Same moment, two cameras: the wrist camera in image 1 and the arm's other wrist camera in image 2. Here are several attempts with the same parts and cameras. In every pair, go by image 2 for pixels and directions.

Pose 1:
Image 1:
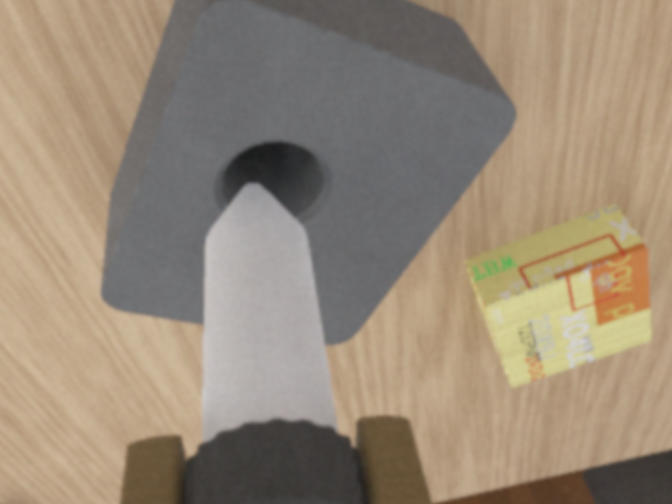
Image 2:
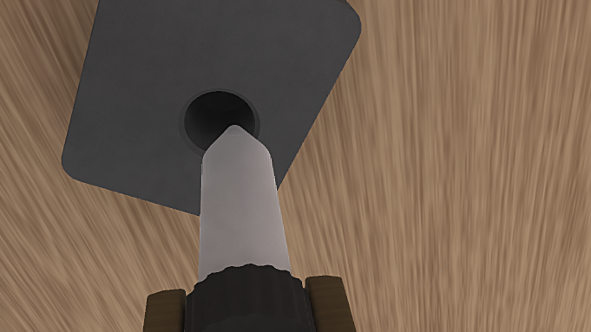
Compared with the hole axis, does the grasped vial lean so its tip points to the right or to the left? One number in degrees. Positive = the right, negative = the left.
-3
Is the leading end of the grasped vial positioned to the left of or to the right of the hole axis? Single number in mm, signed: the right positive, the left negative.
5.2
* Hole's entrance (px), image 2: (219, 126)

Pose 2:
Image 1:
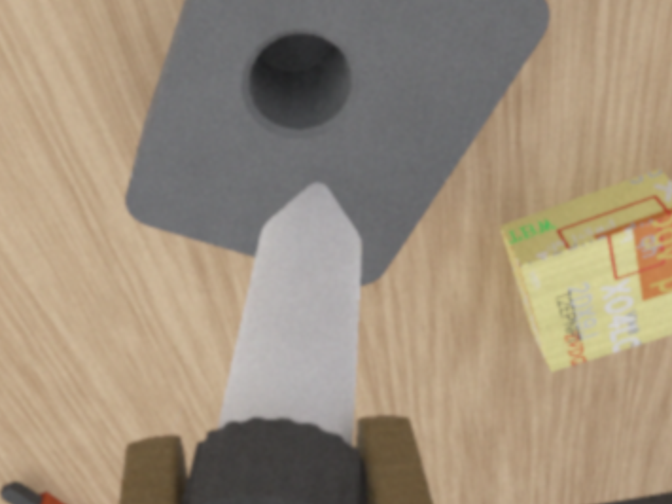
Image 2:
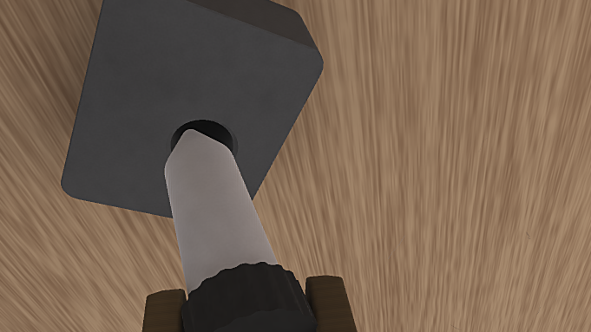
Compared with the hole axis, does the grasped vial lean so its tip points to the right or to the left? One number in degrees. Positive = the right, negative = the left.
-9
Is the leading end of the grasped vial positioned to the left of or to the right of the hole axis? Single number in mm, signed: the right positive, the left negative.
-4.2
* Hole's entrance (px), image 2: (202, 148)
